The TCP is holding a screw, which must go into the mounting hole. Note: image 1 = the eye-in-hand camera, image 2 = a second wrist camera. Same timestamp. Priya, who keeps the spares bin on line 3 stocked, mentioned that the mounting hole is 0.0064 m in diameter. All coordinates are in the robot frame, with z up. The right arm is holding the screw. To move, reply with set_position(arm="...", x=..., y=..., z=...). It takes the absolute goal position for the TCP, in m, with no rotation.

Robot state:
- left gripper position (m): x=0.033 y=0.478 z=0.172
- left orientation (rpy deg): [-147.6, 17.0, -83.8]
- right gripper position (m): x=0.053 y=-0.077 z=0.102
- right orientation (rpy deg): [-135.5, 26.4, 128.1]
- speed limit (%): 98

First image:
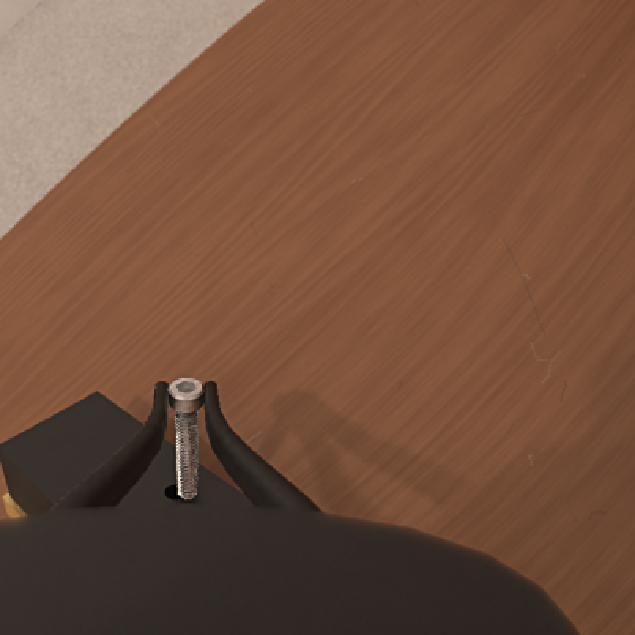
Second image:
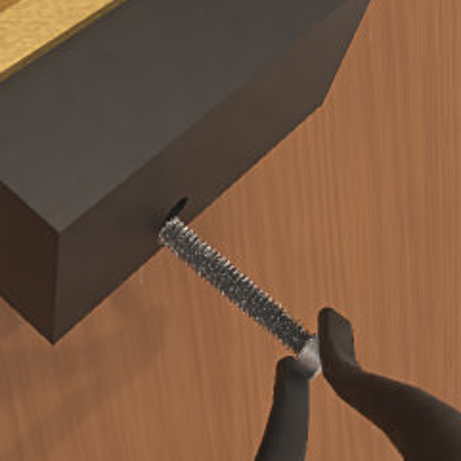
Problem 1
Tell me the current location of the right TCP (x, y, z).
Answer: x=0.053 y=-0.077 z=0.102
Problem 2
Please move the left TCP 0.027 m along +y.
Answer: set_position(arm="left", x=0.033, y=0.505, z=0.172)
